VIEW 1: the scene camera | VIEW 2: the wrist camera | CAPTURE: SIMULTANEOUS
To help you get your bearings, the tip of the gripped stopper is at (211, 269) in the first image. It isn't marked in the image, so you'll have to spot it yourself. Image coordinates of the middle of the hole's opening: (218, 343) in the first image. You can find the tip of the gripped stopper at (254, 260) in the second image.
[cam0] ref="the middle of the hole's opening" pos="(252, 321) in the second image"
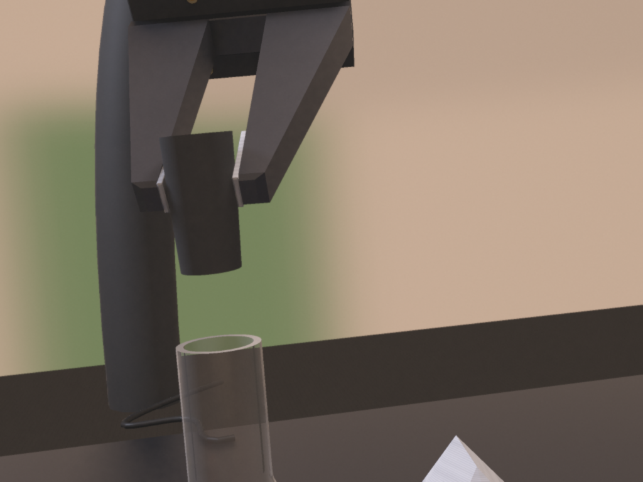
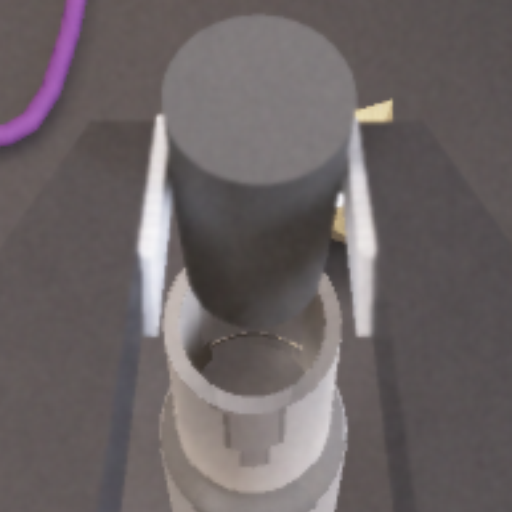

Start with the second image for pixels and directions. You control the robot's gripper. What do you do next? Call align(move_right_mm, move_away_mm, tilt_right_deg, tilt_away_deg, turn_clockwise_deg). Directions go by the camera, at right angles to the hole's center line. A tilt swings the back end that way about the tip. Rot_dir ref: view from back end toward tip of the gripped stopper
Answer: align(-0.3, 0.2, -1, -3, 0)
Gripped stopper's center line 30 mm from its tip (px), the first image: (199, 163)
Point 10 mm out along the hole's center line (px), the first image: (215, 308)
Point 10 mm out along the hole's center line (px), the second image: (252, 293)
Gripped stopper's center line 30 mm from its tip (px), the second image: (257, 135)
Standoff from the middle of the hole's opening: 21.3 mm
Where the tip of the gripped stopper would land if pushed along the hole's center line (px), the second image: (254, 322)
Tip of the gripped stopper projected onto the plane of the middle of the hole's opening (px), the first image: (218, 343)
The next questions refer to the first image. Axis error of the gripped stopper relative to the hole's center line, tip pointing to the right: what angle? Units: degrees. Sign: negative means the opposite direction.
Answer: 1
